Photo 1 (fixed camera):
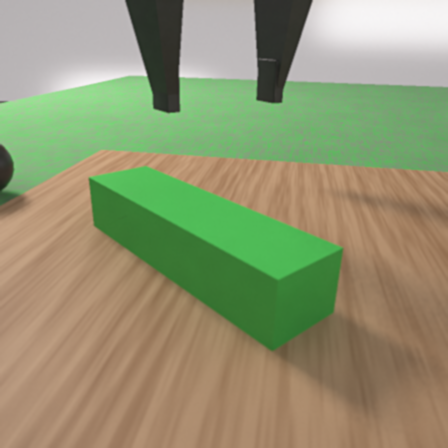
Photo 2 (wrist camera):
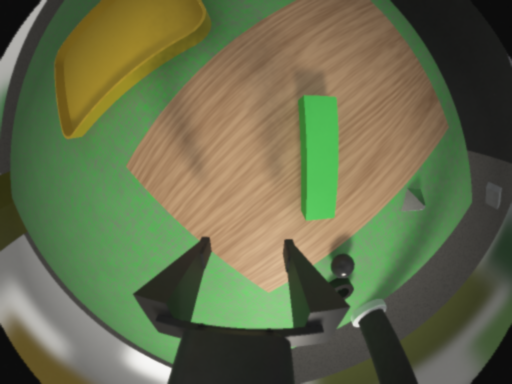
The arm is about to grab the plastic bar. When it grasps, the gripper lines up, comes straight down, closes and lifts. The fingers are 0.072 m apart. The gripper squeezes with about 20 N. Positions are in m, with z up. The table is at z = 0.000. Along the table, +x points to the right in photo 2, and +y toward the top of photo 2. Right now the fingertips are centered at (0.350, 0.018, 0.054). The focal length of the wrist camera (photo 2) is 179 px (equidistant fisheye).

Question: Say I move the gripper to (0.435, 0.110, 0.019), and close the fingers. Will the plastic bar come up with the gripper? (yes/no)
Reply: yes

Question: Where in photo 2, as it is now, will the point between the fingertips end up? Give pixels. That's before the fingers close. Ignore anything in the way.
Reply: (329, 149)

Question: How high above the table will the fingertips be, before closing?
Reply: 0.019 m

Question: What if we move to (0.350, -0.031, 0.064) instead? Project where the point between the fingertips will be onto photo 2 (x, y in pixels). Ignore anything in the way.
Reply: (247, 286)

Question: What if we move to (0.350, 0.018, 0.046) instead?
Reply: (247, 242)

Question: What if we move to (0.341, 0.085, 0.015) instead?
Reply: (238, 170)
